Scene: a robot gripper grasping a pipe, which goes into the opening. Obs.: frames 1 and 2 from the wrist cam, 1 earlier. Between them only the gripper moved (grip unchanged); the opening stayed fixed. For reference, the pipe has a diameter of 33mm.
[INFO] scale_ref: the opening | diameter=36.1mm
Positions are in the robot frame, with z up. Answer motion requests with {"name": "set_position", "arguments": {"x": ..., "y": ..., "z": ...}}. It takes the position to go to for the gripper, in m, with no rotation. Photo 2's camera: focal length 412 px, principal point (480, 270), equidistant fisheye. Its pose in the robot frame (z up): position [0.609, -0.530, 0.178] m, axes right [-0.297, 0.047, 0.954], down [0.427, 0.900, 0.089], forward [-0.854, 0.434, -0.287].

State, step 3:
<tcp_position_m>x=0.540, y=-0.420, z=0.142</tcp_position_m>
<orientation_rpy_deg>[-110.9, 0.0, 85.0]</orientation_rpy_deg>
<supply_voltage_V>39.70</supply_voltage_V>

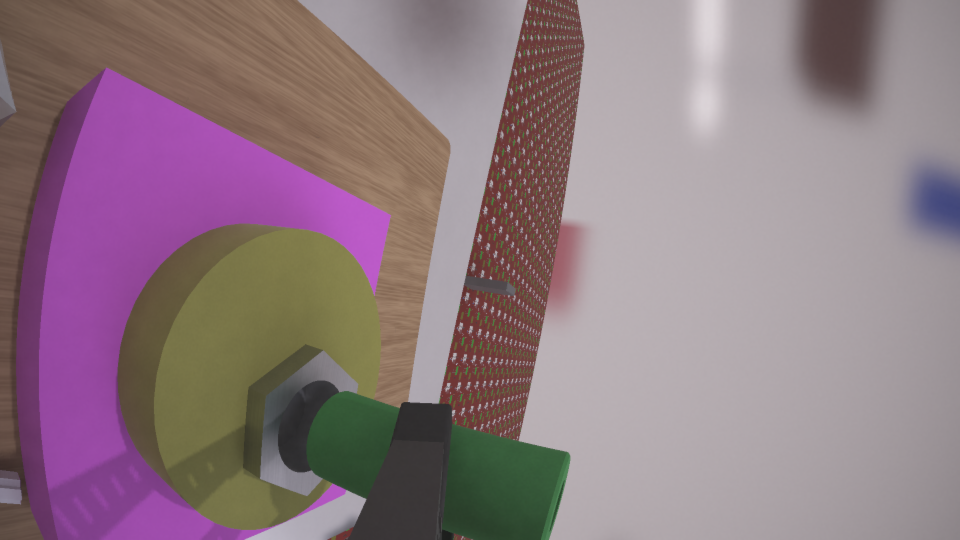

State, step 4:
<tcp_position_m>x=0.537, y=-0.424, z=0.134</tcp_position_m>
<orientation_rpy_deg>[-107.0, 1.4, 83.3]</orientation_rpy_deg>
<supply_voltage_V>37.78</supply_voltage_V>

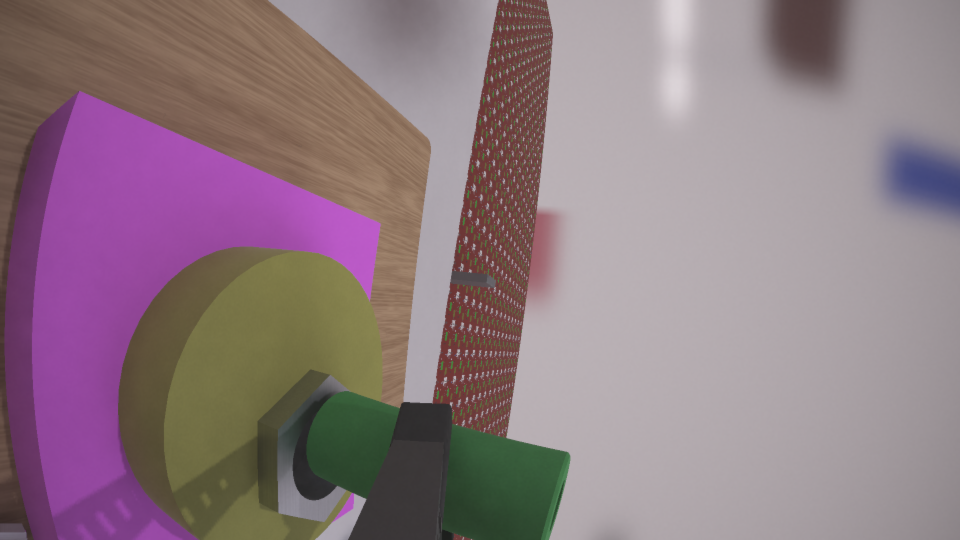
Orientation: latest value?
[-107.0, 1.4, 83.3]
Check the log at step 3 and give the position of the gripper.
x=0.540, y=-0.420, z=0.142
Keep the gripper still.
{"name": "set_position", "arguments": {"x": 0.537, "y": -0.424, "z": 0.134}}
